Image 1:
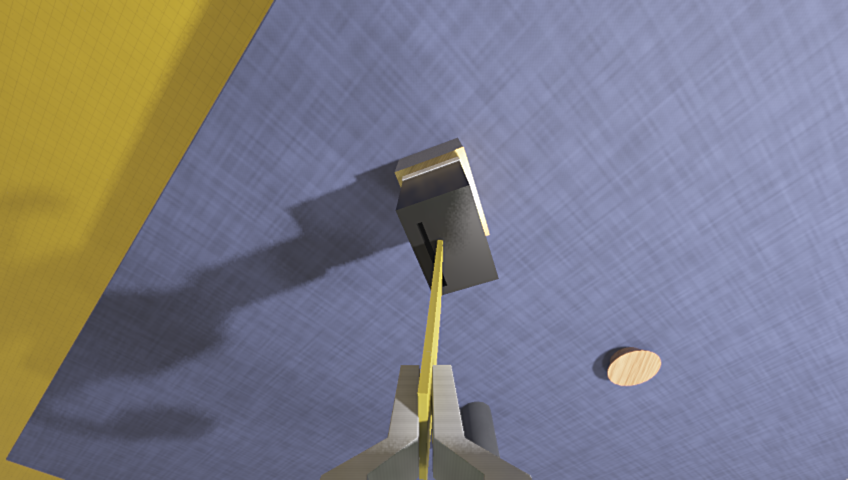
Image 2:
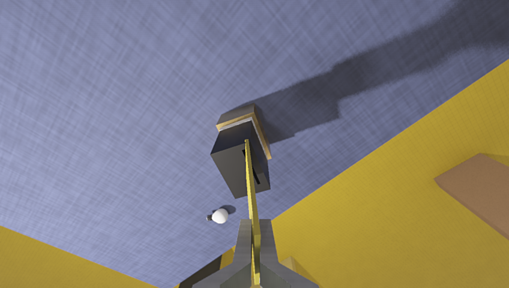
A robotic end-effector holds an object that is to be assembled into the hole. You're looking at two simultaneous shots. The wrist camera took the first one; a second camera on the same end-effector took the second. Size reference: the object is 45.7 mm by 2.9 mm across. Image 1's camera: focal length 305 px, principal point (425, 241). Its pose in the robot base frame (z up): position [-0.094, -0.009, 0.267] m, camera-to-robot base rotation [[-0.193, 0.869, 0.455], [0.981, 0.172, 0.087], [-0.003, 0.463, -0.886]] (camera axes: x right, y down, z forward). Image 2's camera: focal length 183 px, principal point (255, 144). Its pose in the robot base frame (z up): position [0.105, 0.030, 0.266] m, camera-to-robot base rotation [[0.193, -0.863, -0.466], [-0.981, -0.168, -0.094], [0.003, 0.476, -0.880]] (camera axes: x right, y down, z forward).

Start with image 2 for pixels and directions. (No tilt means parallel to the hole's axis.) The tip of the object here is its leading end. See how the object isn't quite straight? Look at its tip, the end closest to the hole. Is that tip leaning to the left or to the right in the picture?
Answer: Left
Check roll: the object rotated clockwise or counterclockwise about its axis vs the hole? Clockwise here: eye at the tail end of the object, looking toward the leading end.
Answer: Clockwise
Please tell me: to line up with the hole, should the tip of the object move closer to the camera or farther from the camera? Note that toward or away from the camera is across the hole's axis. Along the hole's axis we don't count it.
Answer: Farther
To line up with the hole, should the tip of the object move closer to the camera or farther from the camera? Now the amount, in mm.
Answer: Farther, 11.0 mm
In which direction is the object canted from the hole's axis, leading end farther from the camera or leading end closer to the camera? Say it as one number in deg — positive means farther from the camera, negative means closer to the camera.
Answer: -0.4
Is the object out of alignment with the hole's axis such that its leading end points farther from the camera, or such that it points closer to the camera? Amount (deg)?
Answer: Closer, 0.4 degrees
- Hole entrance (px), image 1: (432, 256)
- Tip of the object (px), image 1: (439, 273)
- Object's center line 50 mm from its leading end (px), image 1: (433, 332)
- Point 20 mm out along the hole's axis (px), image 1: (433, 275)
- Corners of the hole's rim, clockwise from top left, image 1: (416, 223), (421, 221), (447, 285), (442, 287)
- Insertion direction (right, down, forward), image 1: [0.00, -0.46, 0.89]
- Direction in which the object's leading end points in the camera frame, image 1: [0.09, -0.45, 0.89]
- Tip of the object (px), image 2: (247, 159)
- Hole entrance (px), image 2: (251, 167)
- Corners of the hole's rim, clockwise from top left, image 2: (241, 150), (244, 149), (260, 183), (257, 184)
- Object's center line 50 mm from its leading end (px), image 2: (250, 196)
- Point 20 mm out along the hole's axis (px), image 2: (251, 180)
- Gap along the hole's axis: 1.7 mm
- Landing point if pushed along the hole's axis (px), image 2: (247, 158)
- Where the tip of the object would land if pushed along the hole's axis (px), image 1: (439, 272)
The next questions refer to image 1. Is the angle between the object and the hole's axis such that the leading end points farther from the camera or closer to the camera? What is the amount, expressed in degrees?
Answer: Farther, 1.0 degrees
